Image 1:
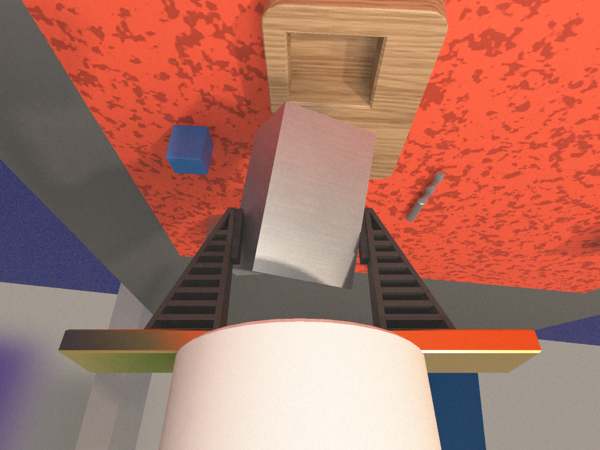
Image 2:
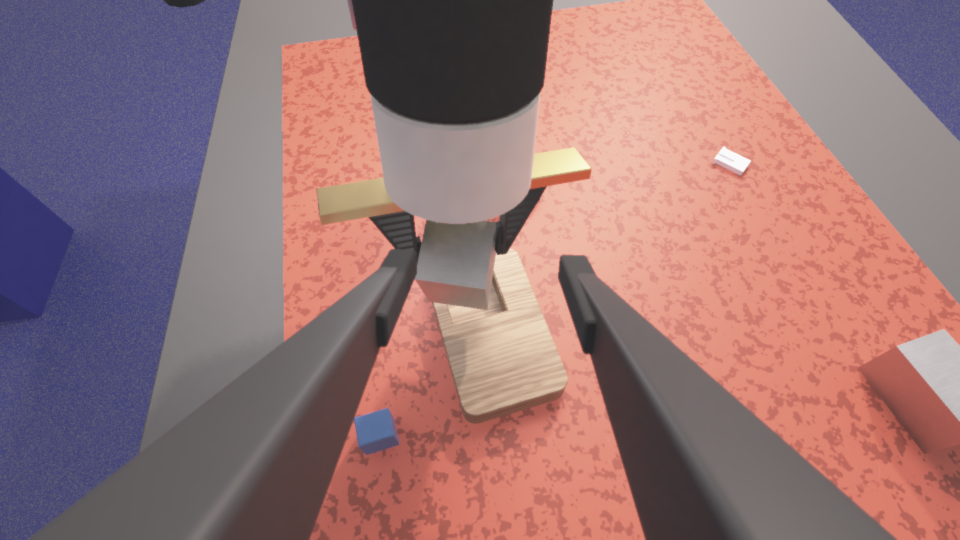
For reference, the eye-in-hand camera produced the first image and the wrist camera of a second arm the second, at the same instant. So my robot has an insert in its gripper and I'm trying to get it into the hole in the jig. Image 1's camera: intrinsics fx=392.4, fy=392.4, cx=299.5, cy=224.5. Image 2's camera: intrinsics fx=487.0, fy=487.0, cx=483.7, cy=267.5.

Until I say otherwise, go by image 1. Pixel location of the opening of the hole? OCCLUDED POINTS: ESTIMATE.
[331, 74]

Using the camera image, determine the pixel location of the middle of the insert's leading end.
[311, 132]

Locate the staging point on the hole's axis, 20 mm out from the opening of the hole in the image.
[329, 116]

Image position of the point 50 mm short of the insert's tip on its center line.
[286, 272]

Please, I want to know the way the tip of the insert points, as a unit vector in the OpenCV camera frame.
[0.18, -0.97, 0.15]

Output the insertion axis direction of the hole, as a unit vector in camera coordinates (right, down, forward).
[0.08, -0.90, 0.42]

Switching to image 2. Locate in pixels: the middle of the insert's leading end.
[463, 277]

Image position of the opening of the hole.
[472, 294]

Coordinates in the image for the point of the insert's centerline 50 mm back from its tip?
[455, 251]

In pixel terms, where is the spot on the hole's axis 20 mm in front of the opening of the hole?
[472, 277]

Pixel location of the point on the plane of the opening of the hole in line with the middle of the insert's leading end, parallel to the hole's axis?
[464, 299]

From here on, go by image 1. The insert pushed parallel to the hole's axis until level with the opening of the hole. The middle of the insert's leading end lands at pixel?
[316, 78]

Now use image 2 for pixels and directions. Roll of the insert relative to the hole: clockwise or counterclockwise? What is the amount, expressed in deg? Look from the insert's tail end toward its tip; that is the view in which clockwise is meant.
Clockwise, 25.6 deg

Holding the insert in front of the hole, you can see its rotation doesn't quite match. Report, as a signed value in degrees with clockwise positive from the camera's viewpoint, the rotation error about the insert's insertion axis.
+25.6 degrees

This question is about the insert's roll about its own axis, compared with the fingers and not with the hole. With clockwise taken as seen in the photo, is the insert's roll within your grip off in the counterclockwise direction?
No

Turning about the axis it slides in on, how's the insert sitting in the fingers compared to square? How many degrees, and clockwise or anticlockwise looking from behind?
23.1 degrees clockwise

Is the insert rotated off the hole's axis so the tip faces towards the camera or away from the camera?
Away

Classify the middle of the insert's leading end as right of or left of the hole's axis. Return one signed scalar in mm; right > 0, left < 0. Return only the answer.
-5.1

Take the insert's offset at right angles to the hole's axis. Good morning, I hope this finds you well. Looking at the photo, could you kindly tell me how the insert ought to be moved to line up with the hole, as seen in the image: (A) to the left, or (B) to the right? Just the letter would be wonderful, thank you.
B

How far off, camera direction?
3.6 mm too close to the camera.

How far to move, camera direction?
3.6 mm away from the camera.

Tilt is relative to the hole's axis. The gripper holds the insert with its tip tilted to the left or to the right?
The tip is tilted to the right.

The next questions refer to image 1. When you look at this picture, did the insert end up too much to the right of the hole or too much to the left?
left

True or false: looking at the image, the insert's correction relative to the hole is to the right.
True

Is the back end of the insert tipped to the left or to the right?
left

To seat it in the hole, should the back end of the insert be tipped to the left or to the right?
right
